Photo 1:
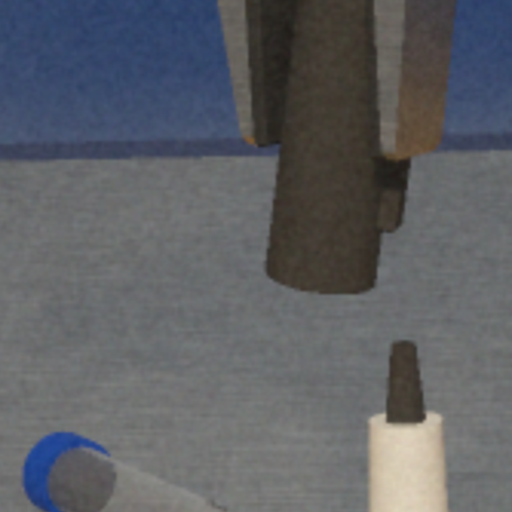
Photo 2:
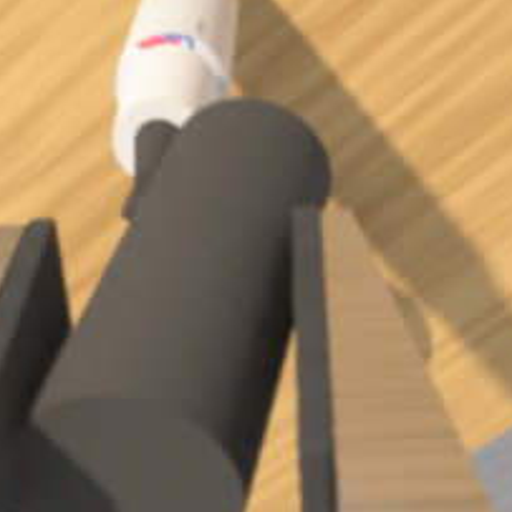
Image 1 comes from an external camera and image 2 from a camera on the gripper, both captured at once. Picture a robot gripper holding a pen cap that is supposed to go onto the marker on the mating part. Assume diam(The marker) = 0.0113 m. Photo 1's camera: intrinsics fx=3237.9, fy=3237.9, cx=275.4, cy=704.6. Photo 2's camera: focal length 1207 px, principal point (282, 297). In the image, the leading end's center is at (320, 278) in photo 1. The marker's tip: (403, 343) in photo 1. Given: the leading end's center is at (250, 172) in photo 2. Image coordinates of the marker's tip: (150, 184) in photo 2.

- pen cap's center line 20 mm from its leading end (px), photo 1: (338, 136)
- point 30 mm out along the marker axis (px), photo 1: (396, 125)
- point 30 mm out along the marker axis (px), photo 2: (114, 343)
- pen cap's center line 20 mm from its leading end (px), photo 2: (203, 291)
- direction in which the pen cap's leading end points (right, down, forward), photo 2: [0.16, -0.55, 0.82]
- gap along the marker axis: 8.8 mm
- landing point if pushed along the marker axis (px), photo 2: (252, 135)
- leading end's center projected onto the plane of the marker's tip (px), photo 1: (322, 341)
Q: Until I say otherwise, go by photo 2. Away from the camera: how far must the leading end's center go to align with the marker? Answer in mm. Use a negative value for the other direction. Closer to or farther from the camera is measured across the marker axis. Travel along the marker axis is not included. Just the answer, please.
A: 6.9
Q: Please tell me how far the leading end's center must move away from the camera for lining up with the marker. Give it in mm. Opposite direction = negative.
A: 6.9
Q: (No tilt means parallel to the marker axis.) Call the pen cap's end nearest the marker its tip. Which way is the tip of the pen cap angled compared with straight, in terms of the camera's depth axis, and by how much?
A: Toward the camera, 5°
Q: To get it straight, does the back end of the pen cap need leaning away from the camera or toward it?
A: Toward the camera
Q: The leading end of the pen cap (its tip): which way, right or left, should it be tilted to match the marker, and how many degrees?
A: Left, 8°
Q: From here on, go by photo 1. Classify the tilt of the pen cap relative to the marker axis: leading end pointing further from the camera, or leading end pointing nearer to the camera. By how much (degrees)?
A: 3° further
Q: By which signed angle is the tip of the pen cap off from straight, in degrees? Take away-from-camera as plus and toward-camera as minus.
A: +3°
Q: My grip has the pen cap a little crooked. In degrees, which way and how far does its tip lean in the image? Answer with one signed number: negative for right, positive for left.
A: 9°
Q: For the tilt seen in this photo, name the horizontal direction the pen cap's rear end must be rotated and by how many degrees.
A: Left, 9°
